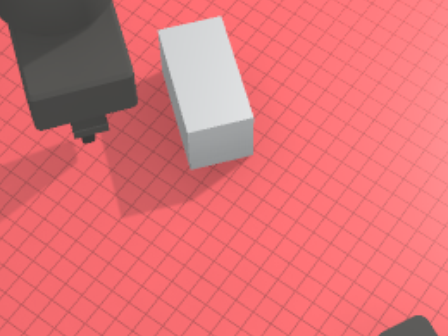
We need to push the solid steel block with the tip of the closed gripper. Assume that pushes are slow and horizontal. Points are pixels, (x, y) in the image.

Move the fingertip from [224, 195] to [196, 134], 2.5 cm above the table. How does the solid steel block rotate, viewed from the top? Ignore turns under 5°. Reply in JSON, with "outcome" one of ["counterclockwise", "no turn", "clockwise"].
{"outcome": "clockwise"}

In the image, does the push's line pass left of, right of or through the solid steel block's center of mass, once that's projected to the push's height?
Left of it
